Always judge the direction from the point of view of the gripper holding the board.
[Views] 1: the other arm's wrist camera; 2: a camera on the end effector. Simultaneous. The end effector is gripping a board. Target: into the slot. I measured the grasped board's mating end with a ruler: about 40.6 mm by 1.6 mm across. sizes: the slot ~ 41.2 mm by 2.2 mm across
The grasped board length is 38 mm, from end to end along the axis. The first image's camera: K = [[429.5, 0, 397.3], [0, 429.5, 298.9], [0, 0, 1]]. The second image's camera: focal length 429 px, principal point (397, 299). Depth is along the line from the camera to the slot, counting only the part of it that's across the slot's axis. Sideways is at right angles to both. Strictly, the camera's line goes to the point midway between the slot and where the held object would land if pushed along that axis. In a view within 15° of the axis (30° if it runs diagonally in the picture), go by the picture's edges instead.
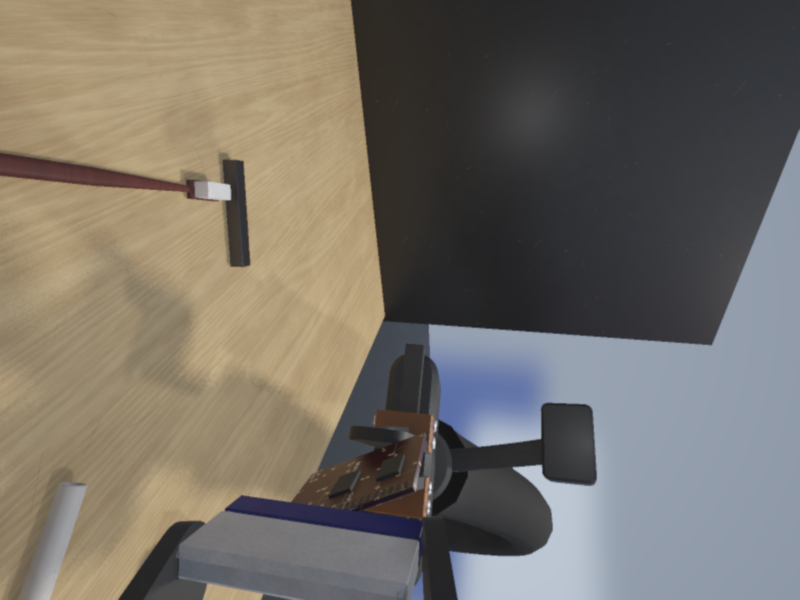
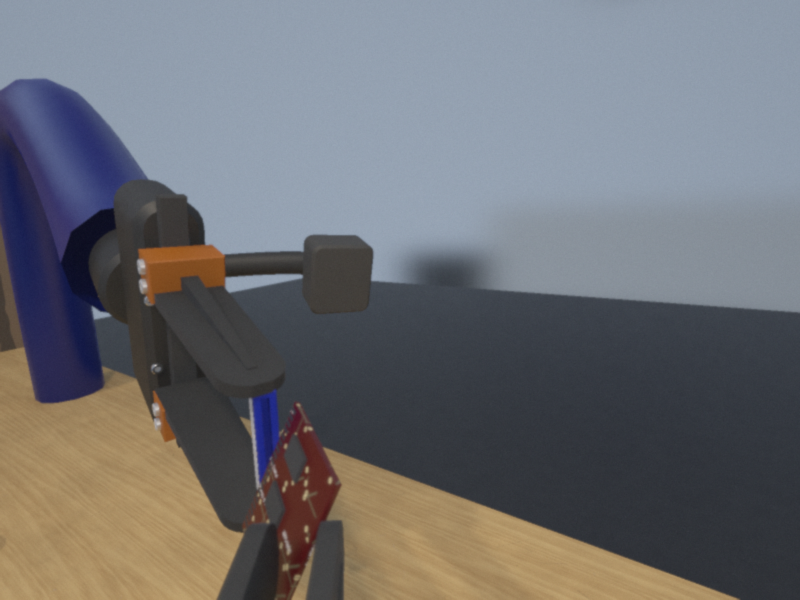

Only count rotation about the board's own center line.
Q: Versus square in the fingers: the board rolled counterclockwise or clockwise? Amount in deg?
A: 27° clockwise
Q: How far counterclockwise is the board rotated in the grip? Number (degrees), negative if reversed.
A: -27
